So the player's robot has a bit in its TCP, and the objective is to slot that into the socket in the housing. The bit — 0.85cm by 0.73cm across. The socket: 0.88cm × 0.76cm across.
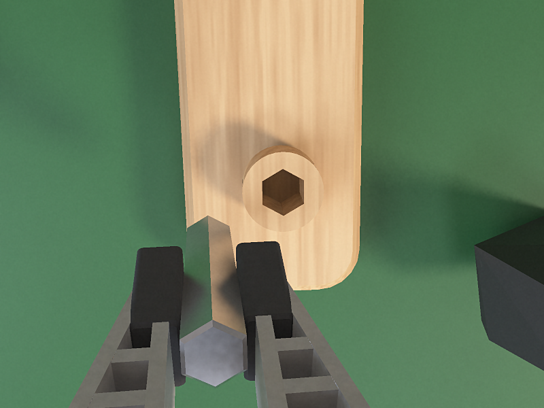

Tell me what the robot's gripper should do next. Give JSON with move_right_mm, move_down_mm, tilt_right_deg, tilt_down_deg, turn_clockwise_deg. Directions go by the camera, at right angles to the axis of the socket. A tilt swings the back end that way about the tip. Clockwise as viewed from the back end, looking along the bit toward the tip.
{"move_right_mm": 13.4, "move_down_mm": -6.8, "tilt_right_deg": -4, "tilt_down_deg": -1, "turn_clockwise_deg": 0}
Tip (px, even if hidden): (208, 237)
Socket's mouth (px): (283, 192)
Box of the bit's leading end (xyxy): [190, 218, 227, 256]
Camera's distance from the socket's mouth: 10.9 cm
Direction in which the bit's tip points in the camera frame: [-0.11, -0.26, 0.96]

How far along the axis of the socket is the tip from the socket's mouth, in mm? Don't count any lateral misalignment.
Unclear when looking along the axis: probably 0 to 10 mm. A side view would settle it.
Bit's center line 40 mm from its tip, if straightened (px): (186, 342)
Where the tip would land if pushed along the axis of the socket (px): (210, 229)
